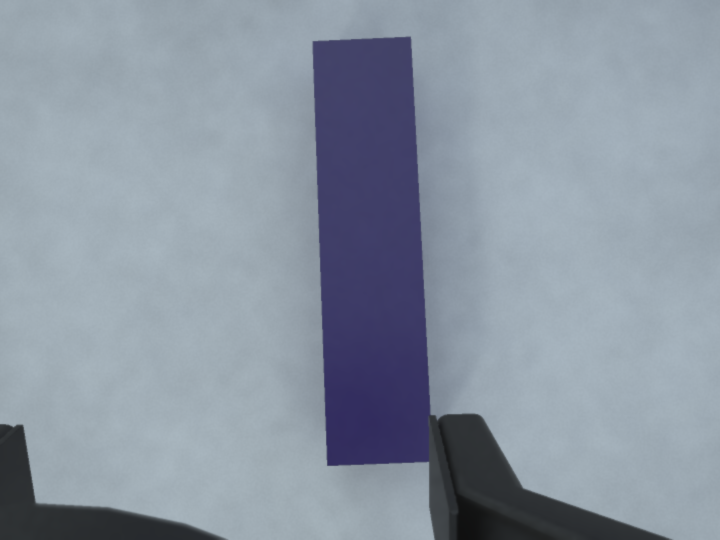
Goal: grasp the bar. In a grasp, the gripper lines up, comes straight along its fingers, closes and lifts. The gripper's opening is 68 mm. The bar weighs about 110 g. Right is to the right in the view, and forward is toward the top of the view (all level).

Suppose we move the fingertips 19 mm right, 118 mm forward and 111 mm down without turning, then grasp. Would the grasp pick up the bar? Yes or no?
Yes

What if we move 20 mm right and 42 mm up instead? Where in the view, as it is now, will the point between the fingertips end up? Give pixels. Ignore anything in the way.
[334, 537]
